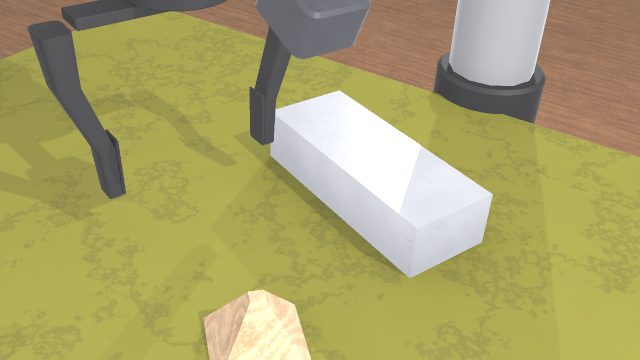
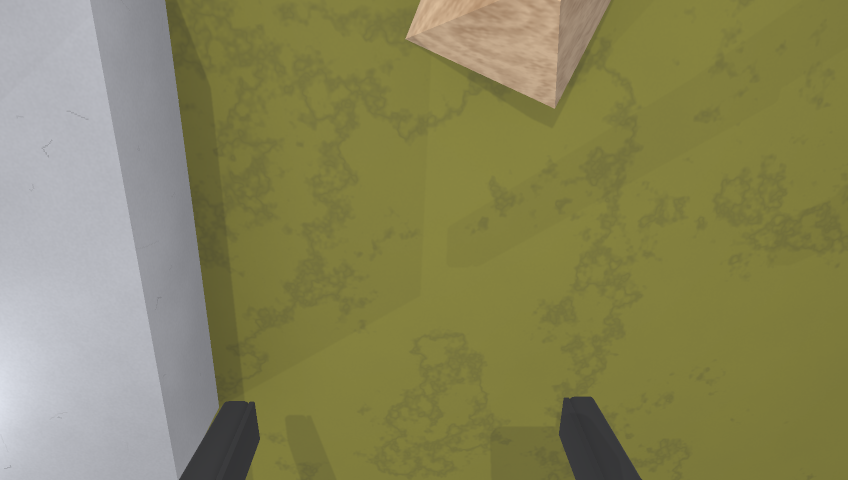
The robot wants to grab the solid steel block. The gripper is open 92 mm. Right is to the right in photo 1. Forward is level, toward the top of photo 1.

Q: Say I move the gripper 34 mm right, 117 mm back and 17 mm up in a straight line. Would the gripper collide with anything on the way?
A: No
